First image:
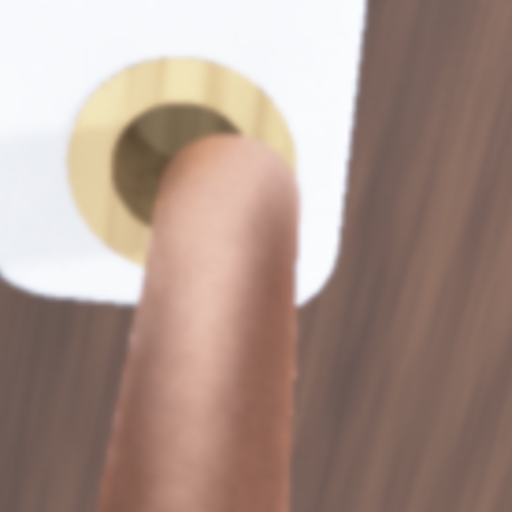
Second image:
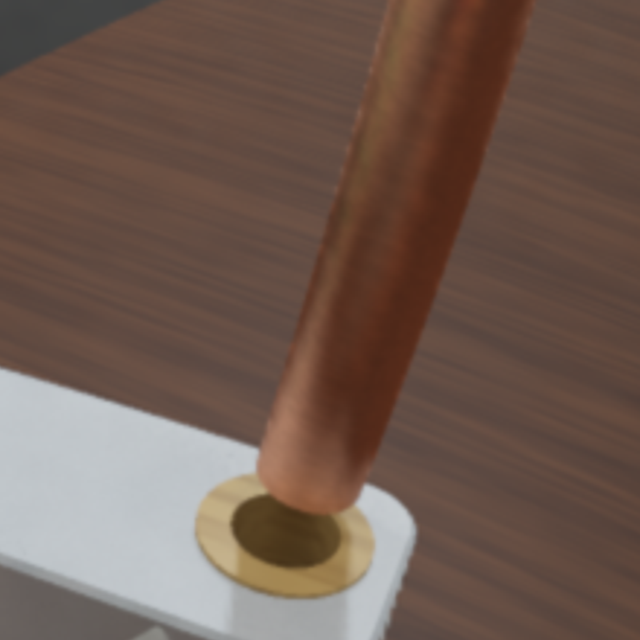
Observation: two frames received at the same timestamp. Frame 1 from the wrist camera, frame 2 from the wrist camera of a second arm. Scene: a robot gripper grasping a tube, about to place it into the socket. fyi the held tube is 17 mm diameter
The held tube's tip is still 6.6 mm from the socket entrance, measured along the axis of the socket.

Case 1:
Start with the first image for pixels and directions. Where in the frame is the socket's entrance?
(182, 170)

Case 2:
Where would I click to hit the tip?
(230, 200)

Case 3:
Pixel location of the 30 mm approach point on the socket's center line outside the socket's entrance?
(164, 265)

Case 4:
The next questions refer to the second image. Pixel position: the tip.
(309, 475)

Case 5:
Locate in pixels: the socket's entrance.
(286, 529)

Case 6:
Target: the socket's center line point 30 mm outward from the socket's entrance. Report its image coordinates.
(320, 368)

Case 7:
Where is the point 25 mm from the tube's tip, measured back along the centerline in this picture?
(353, 345)

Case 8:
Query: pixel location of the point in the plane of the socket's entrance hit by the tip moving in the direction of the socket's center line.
(301, 508)

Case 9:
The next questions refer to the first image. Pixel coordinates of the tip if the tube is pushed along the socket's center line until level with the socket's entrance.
(233, 180)

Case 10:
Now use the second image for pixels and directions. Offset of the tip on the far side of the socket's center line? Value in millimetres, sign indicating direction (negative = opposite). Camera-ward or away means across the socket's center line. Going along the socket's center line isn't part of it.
5.9

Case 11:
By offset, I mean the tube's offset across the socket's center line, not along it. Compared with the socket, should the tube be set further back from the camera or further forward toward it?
Further forward

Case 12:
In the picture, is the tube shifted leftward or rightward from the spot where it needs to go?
It's shifted rightward.

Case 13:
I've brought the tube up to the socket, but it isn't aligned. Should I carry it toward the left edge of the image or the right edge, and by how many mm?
The left edge, 1.7 mm

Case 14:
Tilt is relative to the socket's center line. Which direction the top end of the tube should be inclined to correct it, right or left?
It should be inclined to the left.

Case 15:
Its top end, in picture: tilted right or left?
right

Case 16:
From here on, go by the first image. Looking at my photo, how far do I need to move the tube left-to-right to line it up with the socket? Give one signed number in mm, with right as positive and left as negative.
-6.2 mm

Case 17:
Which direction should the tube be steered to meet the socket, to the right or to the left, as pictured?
It should be steered to the left.
